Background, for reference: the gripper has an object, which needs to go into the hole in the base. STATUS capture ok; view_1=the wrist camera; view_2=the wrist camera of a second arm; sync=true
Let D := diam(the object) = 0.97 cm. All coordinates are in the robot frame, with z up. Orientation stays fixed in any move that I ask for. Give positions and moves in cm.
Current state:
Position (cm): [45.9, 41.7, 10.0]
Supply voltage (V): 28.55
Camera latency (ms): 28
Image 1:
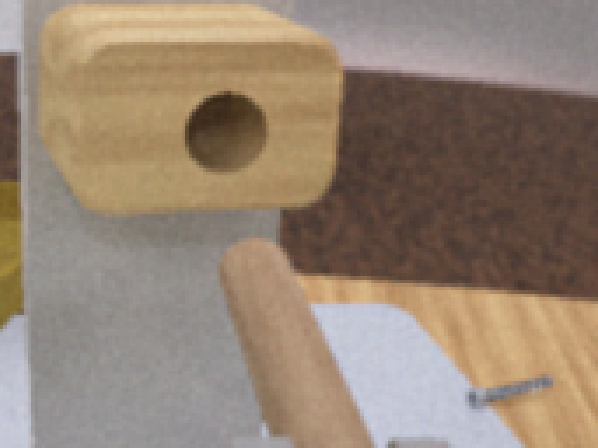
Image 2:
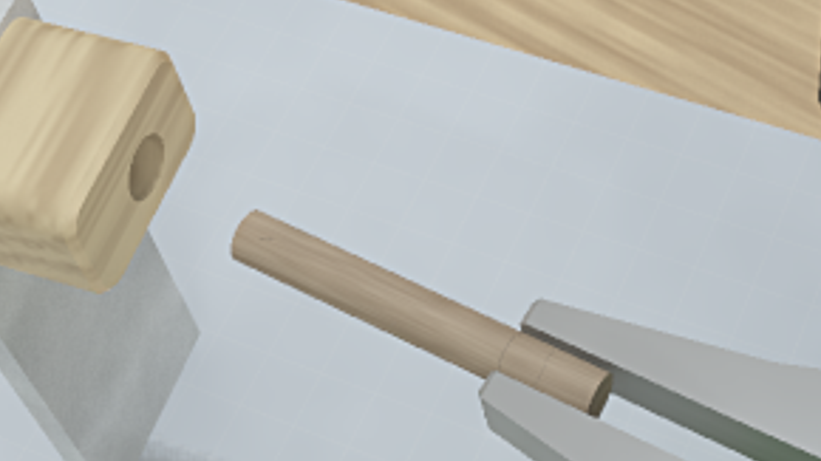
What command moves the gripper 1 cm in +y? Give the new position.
[45.9, 42.7, 10.0]
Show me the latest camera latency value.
28 ms
